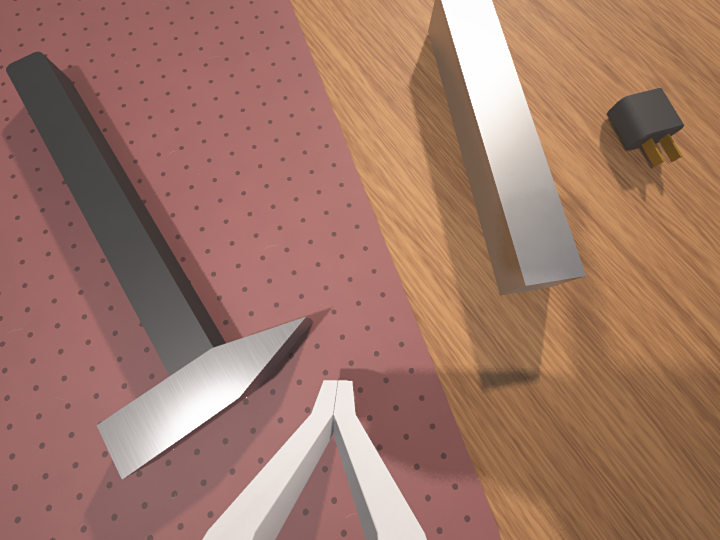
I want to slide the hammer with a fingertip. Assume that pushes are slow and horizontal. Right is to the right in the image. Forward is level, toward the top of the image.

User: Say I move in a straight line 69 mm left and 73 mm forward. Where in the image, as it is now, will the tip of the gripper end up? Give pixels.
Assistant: (218, 253)

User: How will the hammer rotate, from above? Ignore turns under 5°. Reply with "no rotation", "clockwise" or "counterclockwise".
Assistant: counterclockwise

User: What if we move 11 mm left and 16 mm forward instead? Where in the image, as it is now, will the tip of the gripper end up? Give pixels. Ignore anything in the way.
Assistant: (317, 357)
